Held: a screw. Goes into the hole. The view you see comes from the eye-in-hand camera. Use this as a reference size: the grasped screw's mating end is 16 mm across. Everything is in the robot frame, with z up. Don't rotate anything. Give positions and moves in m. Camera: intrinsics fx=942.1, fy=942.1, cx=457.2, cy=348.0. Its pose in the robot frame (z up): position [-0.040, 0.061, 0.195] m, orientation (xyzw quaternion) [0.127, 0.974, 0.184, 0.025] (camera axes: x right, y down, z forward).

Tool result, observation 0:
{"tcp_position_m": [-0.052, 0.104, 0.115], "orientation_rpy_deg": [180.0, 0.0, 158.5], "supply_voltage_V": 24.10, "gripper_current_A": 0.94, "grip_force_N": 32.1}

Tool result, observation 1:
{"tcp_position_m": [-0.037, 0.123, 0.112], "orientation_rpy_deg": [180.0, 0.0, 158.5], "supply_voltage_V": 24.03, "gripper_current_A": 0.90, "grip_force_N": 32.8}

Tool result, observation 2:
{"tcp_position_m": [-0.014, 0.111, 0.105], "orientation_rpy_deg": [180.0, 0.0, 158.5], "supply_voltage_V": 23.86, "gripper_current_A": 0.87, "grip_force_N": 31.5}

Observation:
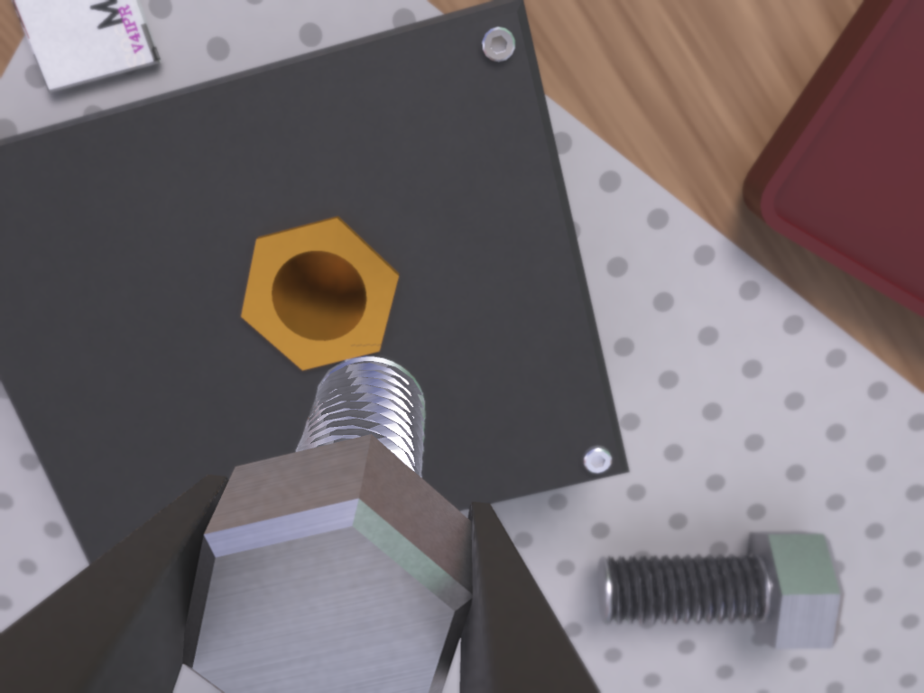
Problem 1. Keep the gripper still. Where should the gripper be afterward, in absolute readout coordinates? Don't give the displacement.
[-0.014, 0.111, 0.105]

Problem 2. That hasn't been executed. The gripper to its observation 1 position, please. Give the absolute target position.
[-0.037, 0.123, 0.112]
